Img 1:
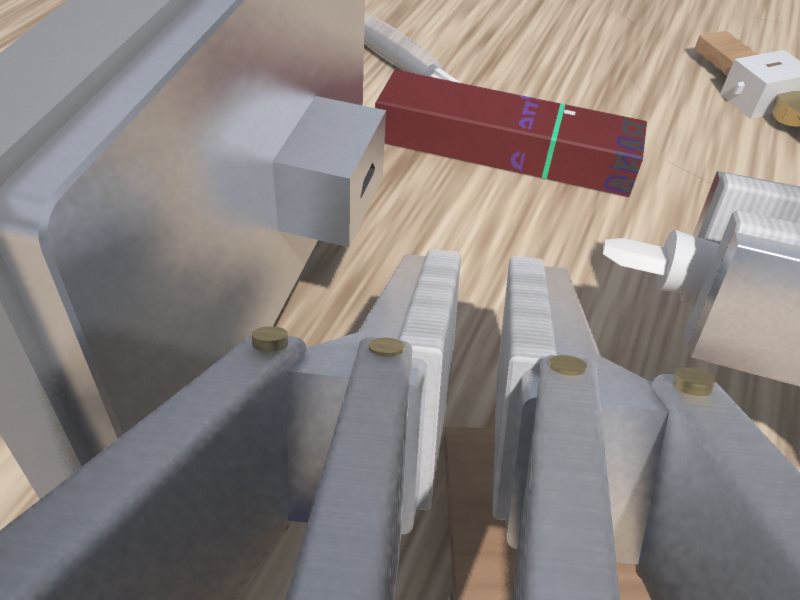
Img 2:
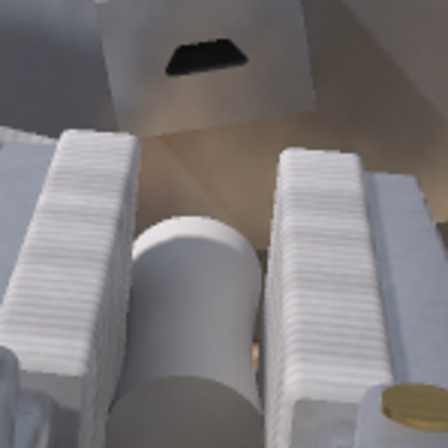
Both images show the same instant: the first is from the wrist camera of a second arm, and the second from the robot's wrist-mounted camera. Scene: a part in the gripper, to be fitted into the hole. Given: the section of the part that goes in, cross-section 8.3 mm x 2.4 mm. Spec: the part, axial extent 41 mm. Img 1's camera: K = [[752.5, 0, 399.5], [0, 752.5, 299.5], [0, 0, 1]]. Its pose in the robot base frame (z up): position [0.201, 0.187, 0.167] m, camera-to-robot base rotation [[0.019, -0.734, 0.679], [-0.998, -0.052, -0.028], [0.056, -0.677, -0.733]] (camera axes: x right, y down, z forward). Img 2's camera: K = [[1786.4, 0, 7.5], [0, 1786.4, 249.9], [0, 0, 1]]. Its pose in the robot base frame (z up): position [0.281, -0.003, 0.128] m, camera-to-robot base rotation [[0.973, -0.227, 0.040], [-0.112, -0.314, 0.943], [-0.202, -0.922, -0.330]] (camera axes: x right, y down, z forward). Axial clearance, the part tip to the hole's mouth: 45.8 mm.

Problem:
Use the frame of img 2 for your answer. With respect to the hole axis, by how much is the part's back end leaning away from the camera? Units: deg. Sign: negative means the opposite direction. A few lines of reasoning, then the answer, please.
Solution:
If it were straight, the part would be seen about 21° from end-on
It's seen about 21° from end-on
Its back end leans 21 - 21 = 0°
Answer: 0
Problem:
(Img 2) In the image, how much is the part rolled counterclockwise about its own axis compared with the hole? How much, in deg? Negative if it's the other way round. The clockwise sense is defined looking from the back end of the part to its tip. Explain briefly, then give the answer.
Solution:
Across its tip, its midline runs from (168, 227) to (218, 231)
Matched to the hole, that would run from (169, 232) to (217, 225)
So it's rolled about 14° clockwise
Answer: -14
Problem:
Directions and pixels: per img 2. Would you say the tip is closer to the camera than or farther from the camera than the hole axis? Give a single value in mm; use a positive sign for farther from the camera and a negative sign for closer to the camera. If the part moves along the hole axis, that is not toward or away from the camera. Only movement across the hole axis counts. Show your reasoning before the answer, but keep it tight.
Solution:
Img 2: tip at (193, 229), hole at (204, 56)
Img 1: tip at (603, 245), hole at (367, 178)
Let g be the gap along the axis, d the offset away from img 2's camera, and s the offset to the right in img 2
s ≈ 0.8 mm
In img 2 it looks 15.2 mm out along the axis: 0.26 g + 0.97 d - 0.01 s = 15.2
In img 1 it looks 45.2 mm out along the axis: 0.98 g + 0.09 d + 0.2 s = 45.2
Solving: g = 45.6 mm, d = 3.4 mm
Answer: 3.4
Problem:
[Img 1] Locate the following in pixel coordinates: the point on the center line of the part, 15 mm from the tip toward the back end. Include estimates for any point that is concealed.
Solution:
(685, 264)
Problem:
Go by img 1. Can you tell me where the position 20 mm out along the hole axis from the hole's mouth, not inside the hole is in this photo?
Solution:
(470, 200)
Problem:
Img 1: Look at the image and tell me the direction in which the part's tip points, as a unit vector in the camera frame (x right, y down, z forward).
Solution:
[-0.97, -0.23, 0.11]
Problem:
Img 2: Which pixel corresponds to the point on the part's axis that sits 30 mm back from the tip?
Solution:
(187, 378)
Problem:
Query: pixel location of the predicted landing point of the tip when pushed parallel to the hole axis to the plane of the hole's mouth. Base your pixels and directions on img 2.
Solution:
(208, 87)
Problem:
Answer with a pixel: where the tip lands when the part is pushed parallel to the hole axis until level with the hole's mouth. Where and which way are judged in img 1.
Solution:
(367, 193)
